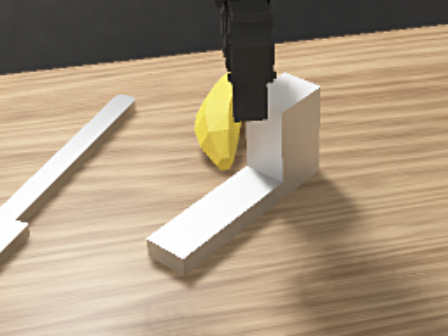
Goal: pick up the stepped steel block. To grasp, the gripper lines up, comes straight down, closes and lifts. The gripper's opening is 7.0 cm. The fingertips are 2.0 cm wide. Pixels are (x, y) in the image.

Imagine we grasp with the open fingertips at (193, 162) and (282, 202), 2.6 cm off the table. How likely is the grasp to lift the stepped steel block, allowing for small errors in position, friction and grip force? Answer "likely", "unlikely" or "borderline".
unlikely
